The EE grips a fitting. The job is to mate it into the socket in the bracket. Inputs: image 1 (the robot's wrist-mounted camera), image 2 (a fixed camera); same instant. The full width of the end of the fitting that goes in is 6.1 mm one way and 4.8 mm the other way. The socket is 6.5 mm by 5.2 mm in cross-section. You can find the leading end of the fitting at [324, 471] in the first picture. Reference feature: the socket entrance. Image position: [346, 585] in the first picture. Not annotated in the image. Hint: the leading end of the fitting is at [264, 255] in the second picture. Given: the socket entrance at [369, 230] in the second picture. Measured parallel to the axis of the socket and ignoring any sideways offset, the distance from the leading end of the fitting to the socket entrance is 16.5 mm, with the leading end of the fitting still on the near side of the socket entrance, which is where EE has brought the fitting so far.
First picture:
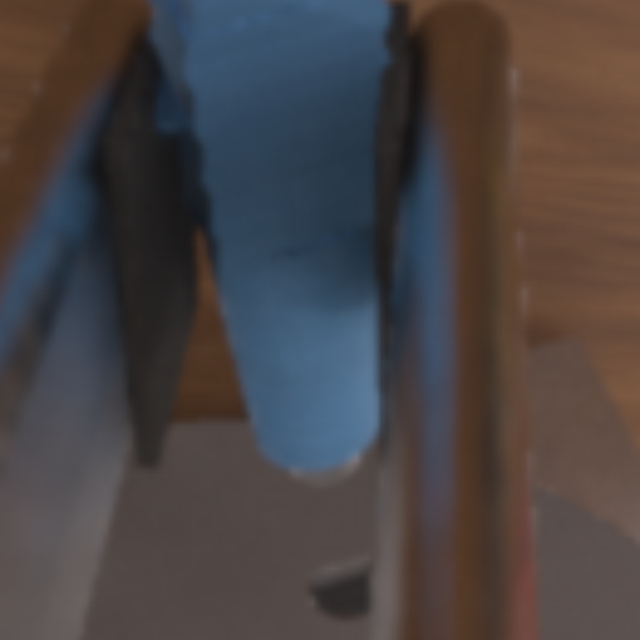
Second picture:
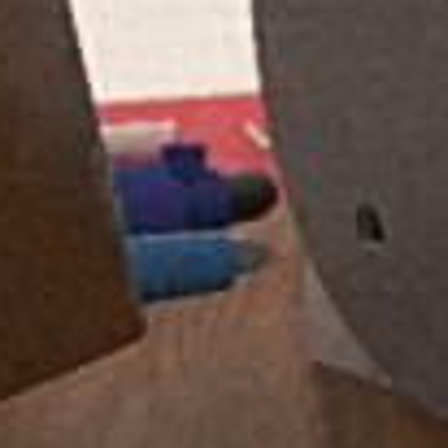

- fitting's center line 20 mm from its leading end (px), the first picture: [304, 325]
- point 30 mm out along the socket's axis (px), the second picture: [170, 258]
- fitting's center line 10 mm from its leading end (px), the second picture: [198, 263]
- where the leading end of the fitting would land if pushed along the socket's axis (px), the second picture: [372, 240]
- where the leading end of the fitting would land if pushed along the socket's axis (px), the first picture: [334, 576]
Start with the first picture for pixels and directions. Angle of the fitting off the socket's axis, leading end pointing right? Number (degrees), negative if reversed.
1
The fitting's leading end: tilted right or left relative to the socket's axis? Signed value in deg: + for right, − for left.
1
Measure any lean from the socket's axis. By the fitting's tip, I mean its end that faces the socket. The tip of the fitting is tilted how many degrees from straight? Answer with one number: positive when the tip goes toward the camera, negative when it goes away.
-2°
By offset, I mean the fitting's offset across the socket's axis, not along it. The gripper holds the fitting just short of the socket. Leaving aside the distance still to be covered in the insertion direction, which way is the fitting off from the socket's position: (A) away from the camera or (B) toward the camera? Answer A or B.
A
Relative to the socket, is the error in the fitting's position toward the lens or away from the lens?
Away from the lens
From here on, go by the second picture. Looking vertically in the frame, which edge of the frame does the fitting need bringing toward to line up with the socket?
The top edge
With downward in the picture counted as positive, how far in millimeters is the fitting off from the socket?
+1.3 mm
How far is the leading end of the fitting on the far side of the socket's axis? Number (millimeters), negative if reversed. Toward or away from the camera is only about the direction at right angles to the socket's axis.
-0.5
